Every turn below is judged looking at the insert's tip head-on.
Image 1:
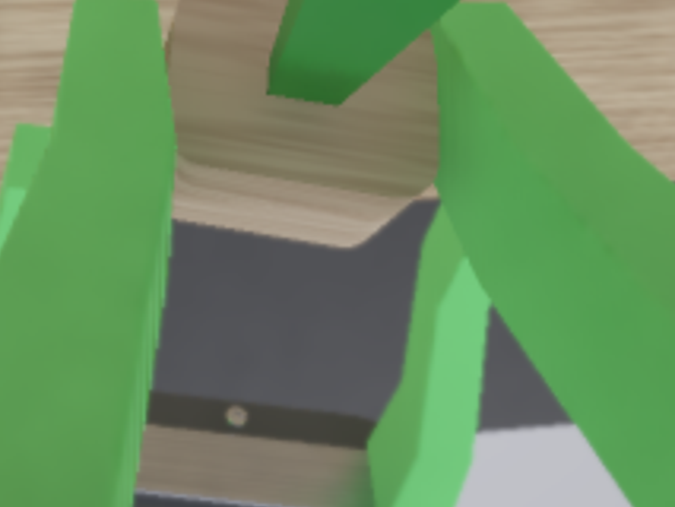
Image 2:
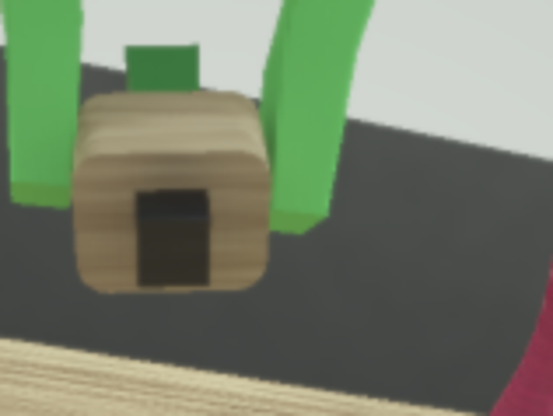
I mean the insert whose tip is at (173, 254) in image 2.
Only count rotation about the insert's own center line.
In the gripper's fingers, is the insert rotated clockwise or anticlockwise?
Anticlockwise

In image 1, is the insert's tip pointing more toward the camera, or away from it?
Away

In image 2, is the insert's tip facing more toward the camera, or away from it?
Toward

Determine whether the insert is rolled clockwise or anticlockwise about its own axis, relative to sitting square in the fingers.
Anticlockwise
